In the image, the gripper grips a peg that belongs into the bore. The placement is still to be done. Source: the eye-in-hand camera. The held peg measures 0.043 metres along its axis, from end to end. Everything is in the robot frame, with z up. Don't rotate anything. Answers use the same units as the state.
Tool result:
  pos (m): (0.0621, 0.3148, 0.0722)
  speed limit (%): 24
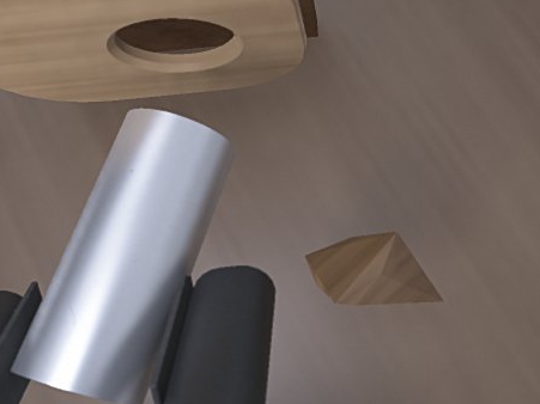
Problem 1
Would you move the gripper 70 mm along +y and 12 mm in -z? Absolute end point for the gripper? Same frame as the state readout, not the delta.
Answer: (0.0621, 0.3848, 0.0602)
